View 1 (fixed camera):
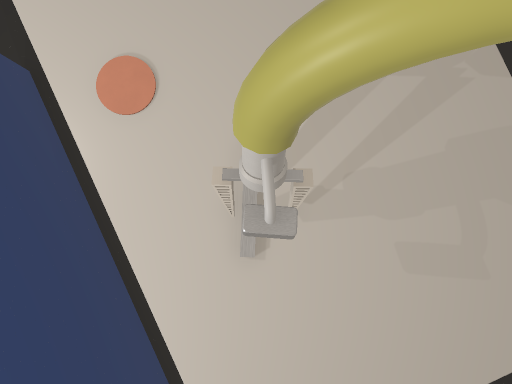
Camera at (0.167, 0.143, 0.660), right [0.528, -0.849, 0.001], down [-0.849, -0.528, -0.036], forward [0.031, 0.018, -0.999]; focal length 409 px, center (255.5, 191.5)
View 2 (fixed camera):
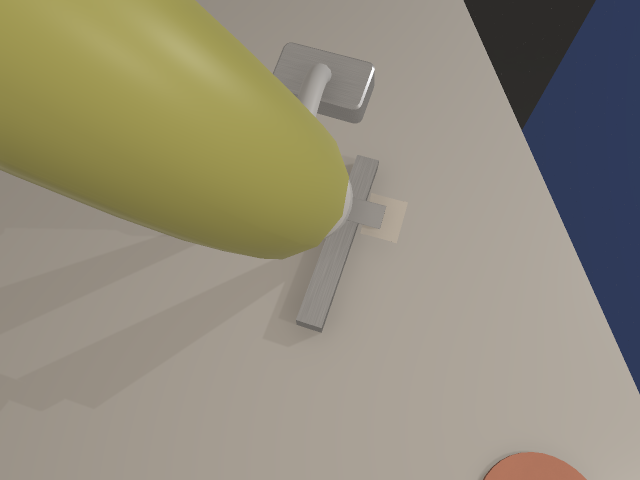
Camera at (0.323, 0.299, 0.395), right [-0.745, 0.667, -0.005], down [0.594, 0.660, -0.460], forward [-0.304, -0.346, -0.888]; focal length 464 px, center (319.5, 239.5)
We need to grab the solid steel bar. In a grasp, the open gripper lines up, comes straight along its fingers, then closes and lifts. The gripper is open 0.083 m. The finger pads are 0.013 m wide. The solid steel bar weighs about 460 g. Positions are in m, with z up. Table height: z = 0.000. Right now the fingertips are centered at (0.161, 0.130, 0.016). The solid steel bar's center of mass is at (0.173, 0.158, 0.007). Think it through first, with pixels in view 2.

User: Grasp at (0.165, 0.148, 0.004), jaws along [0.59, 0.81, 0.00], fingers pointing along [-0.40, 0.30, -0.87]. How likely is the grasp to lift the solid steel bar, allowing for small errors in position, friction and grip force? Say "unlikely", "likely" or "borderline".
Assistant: Open fingertips: (335, 190) and (344, 265)
Their height above the table: 0.004 m
Way in: a finger hits the solid steel bar at (331, 265).
Answer: unlikely
